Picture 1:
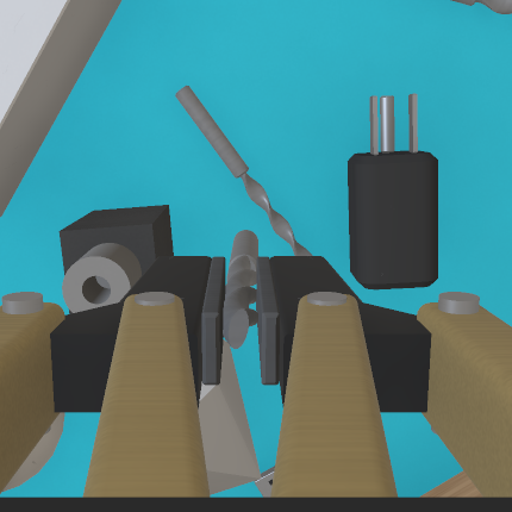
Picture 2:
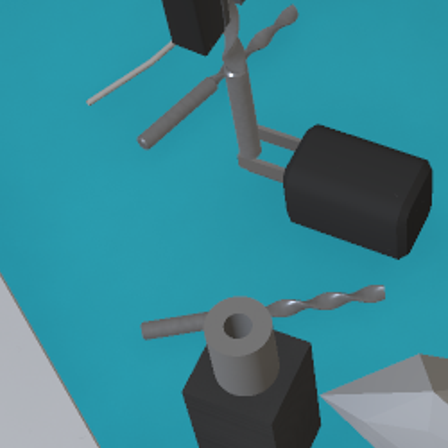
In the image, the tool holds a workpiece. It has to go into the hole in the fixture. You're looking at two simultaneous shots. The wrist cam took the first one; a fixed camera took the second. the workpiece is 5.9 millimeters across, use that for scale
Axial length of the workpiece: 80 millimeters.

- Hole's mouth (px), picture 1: [96, 290]
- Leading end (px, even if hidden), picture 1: [246, 241]
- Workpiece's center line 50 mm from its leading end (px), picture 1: [242, 285]
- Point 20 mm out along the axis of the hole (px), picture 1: [81, 307]
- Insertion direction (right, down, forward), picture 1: [0.00, -0.20, 0.98]
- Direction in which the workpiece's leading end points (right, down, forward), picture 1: [0.02, -0.20, 0.98]
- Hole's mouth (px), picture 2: [237, 326]
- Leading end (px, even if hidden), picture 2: [250, 151]
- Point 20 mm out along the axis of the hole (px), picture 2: [229, 286]
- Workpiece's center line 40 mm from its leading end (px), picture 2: [233, 55]
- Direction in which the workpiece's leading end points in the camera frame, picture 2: [0.06, 0.49, 0.87]
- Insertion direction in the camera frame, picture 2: [0.05, 0.50, 0.86]
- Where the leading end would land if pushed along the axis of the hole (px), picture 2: [257, 192]
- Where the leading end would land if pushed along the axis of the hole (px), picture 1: [245, 230]
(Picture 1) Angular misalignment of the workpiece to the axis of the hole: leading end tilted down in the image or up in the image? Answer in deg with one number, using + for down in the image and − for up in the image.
0
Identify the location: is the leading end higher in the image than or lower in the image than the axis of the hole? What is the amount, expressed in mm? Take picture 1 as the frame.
Higher, 15.8 mm
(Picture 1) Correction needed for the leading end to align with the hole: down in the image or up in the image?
Down
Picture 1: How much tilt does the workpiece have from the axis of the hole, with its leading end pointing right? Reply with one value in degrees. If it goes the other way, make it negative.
1
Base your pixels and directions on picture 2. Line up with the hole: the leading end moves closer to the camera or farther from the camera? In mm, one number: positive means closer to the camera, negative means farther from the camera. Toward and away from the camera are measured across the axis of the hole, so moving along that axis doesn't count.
40.9
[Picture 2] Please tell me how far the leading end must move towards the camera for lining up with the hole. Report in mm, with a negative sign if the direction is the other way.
40.9
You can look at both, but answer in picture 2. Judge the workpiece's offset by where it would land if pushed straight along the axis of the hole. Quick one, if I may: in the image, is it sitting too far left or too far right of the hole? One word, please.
right
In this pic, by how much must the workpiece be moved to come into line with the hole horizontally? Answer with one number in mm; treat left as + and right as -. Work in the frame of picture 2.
+11.8 mm
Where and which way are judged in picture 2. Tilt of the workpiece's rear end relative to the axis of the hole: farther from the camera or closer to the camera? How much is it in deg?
Closer, 1 degree
